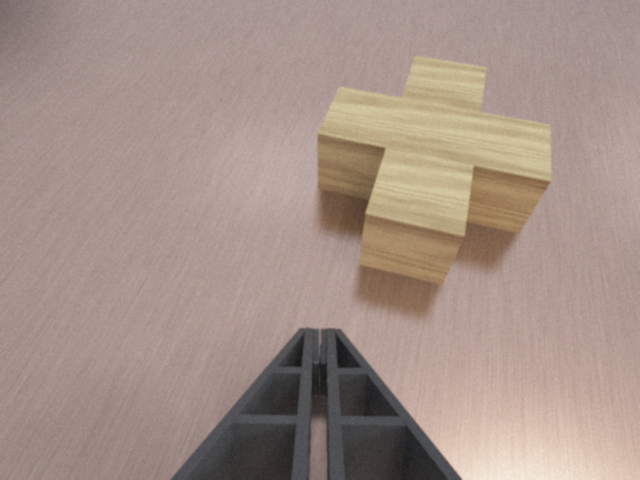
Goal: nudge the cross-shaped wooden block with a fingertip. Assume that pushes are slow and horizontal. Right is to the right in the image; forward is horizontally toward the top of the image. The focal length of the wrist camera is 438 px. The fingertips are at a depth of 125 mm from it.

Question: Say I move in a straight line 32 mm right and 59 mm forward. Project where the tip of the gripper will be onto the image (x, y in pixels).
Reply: [408, 192]

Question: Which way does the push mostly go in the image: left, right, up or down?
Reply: up

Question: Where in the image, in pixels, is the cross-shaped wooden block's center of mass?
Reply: [427, 158]

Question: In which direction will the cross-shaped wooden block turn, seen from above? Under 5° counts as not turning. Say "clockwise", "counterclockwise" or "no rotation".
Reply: no rotation
